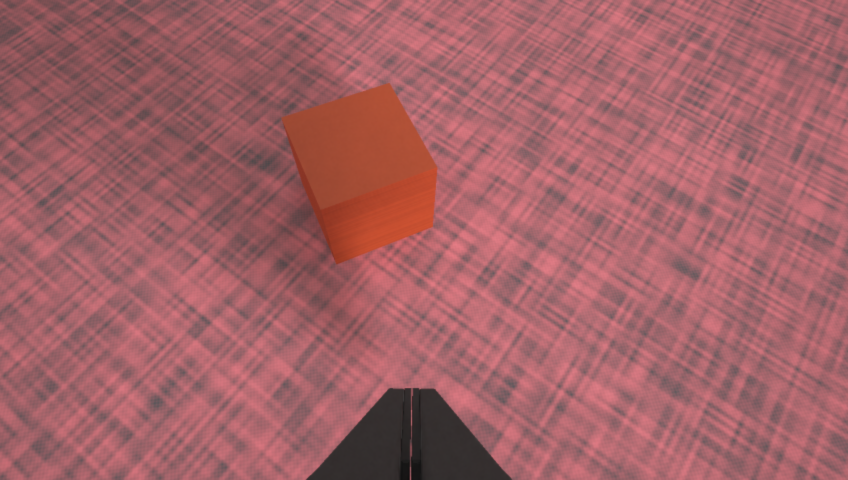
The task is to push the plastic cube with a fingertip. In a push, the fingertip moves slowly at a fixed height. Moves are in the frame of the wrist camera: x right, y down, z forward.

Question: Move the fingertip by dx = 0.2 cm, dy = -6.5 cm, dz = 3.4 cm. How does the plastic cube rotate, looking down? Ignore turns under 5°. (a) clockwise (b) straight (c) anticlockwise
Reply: c
